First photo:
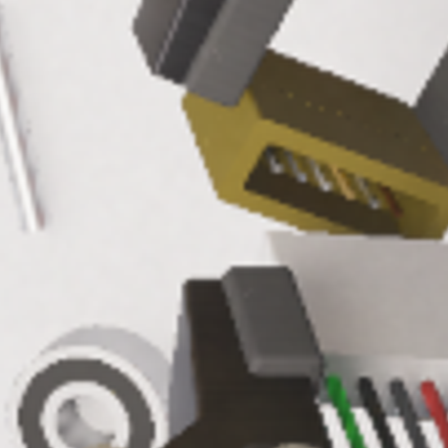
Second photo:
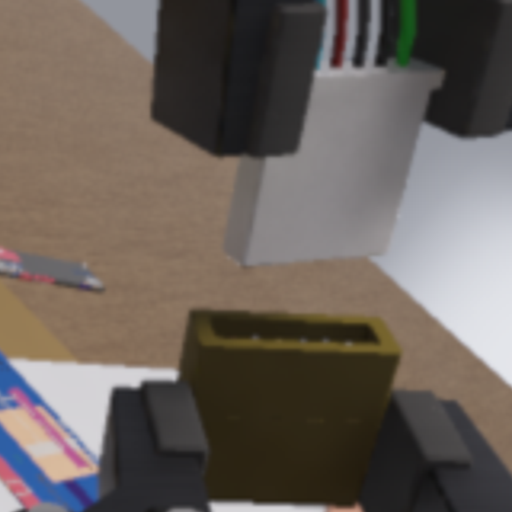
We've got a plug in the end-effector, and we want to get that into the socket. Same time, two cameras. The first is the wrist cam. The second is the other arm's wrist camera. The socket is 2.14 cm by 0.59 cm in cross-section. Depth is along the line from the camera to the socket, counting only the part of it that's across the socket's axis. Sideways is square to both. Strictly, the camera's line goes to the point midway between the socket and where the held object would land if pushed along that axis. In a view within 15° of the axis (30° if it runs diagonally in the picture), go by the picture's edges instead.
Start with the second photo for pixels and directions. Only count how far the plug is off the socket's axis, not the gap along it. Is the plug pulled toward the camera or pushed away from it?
pushed

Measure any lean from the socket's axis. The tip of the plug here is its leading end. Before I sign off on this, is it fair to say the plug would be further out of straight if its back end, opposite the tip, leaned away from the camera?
Yes

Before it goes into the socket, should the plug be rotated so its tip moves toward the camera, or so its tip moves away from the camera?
It should be rotated so its tip moves away from the camera.

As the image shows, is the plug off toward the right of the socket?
No

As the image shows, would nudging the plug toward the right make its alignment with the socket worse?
No

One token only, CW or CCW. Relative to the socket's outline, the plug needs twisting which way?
CW

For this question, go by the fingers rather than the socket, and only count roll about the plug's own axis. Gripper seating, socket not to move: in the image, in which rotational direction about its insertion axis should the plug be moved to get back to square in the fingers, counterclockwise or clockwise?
Counterclockwise

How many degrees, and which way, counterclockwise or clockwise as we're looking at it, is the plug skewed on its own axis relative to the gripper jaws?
4 degrees clockwise

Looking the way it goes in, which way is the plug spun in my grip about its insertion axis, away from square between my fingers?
Clockwise
